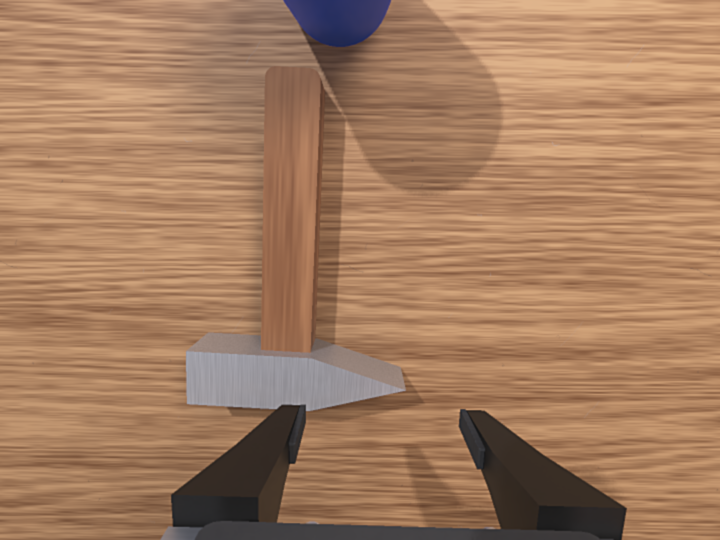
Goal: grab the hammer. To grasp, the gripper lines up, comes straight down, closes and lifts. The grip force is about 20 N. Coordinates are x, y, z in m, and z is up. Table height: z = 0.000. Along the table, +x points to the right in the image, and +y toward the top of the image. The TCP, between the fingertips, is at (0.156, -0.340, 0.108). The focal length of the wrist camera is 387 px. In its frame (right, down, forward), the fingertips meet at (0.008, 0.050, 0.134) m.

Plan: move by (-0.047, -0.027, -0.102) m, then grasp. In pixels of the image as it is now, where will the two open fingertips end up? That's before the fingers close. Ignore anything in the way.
(254, 364) and (339, 366)

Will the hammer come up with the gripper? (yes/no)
no

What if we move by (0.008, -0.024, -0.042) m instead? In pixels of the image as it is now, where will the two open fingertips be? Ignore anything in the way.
(336, 412) and (450, 415)

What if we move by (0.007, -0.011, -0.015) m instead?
(329, 419) and (465, 423)

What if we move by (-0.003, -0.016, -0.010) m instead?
(302, 437) and (442, 441)
